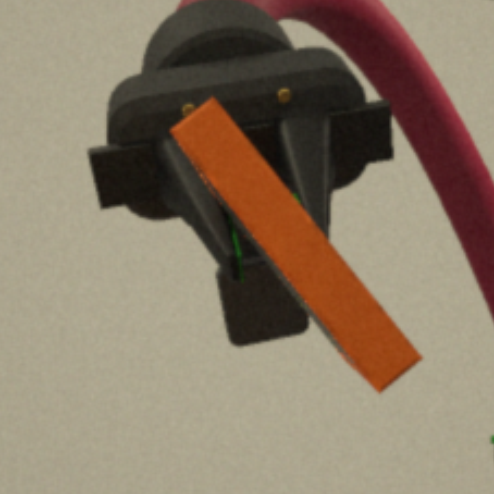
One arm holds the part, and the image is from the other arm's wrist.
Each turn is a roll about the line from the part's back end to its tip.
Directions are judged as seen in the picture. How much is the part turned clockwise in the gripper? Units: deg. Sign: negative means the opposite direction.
-28.1
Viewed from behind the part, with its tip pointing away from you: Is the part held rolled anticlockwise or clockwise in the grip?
Clockwise
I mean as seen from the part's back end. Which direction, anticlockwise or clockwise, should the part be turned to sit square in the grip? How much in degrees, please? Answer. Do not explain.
Anticlockwise, 28.1°
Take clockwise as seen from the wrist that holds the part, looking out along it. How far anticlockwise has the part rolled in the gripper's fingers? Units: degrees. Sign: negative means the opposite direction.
-28.1
